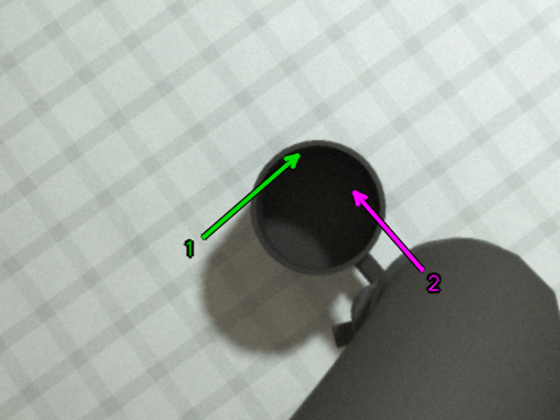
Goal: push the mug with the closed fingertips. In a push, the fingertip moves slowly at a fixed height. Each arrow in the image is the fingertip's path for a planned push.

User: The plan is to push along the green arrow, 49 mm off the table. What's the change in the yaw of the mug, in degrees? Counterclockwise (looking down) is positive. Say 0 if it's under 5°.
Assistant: -53
